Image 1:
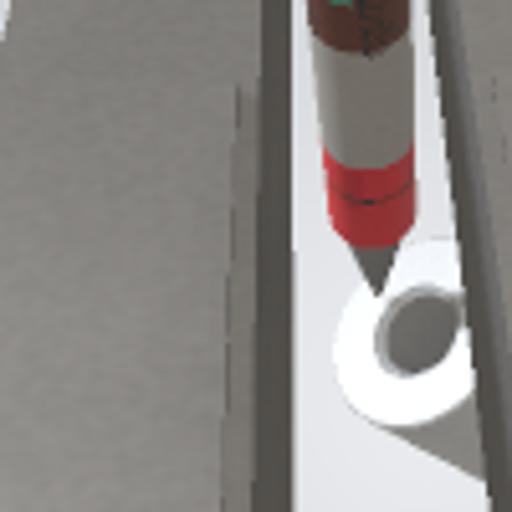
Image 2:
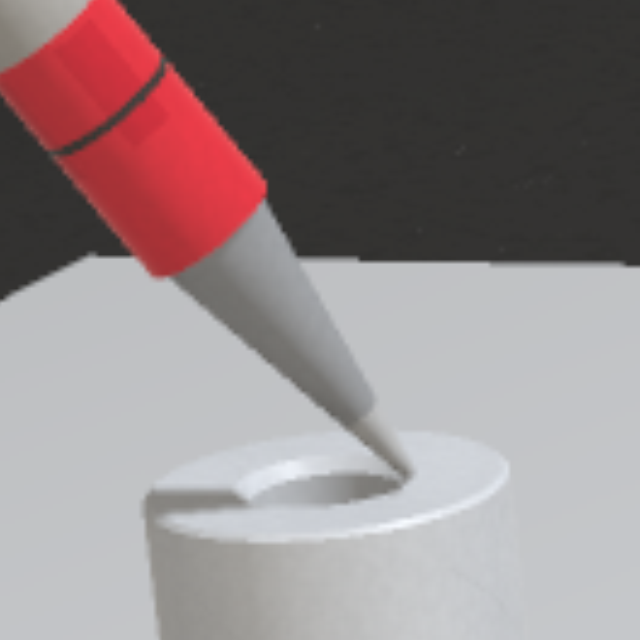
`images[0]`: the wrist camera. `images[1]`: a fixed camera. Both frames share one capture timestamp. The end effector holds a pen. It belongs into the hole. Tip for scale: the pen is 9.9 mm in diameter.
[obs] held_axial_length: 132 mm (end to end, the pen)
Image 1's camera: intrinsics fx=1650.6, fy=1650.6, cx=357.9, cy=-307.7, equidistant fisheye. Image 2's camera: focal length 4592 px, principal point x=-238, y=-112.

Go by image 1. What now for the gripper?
Swing the pen's rear end 20 deg down in the image and 25 deg farther from the camera, pivoting on its leading end. Shift the pen 1 mm down in the image and 7 mm closer to the camera. Then slide it straight in.
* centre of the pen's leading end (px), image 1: x=377, y=294
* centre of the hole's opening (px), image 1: x=416, y=330
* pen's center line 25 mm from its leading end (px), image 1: x=371, y=197
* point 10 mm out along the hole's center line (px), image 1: x=370, y=301
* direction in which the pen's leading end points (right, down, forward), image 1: [0.04, 0.73, 0.69]
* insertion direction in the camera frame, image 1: [0.56, 0.61, 0.56]
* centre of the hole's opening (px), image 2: x=324, y=480
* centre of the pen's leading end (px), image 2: x=408, y=472
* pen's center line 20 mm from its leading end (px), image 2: x=225, y=250
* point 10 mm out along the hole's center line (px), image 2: x=307, y=339
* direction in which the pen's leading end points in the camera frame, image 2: [0.63, 0.76, 0.15]
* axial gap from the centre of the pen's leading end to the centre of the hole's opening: 1 mm
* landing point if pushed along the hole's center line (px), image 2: x=410, y=491
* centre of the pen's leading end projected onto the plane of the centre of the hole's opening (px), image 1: x=384, y=297
